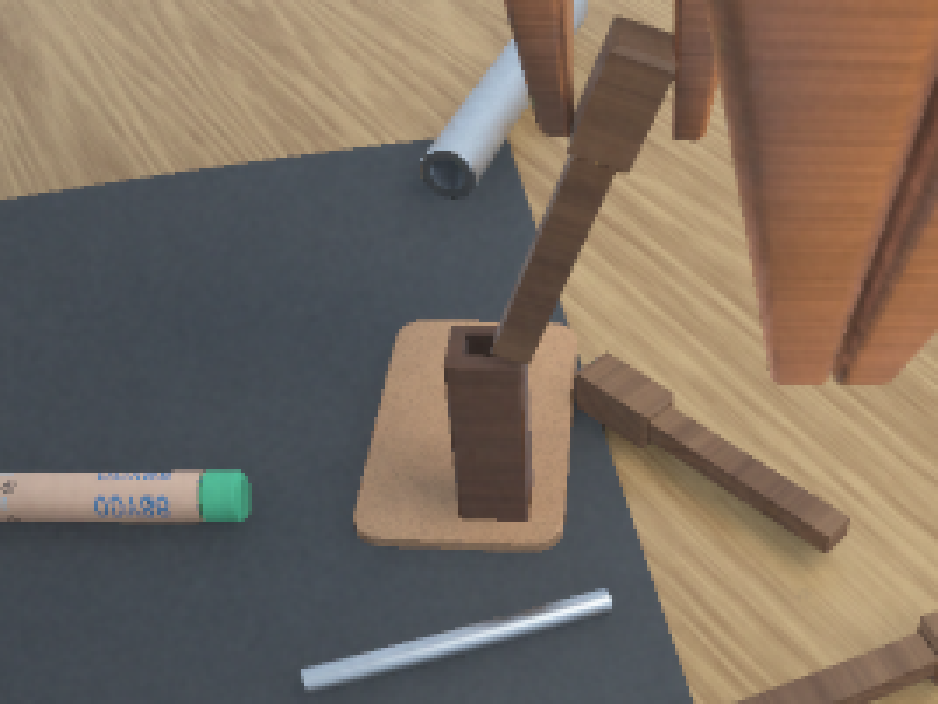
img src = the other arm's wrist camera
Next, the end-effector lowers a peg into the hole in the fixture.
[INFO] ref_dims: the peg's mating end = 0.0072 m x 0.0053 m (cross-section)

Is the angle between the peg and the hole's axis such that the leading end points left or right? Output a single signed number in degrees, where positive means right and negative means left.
-18
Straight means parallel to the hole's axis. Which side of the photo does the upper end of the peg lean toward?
The right.
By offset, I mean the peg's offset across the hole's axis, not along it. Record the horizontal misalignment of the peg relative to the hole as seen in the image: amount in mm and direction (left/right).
5 mm right
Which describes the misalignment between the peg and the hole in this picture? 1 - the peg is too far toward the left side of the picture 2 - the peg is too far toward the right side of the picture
2
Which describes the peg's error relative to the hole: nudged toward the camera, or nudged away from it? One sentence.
It's nudged toward the camera.
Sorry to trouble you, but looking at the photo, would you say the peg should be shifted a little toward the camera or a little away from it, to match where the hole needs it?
away
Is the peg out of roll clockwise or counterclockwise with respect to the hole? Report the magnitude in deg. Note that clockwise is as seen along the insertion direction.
Unclear from this view: somewhere between 25° clockwise and 9° counterclockwise. I'd look again from closer, or from another side.
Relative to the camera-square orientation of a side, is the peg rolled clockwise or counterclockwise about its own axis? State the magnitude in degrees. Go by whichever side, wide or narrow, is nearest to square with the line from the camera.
Can't tell exactly from this view: somewhere between 11° clockwise and 22° counterclockwise. I'd look again from closer, or from another side.
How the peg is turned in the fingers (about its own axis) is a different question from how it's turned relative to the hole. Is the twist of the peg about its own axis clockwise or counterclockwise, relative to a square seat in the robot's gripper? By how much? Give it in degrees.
Hard to tell from this view: somewhere between 24° clockwise and 9° counterclockwise. A closer look or another angle would help.
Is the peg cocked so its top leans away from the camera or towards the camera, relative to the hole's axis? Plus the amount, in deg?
Towards, 9°
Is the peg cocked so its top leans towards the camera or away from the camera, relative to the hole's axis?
Towards
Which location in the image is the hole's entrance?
(485, 345)
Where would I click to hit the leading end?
(512, 349)
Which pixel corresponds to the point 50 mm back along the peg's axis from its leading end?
(602, 139)
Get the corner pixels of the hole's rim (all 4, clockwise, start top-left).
(465, 334), (508, 335), (505, 356), (461, 355)
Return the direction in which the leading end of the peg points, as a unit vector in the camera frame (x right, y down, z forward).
[-0.34, 0.65, 0.68]
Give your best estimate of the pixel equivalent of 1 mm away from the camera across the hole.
3.5
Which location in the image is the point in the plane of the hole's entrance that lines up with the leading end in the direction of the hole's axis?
(512, 356)
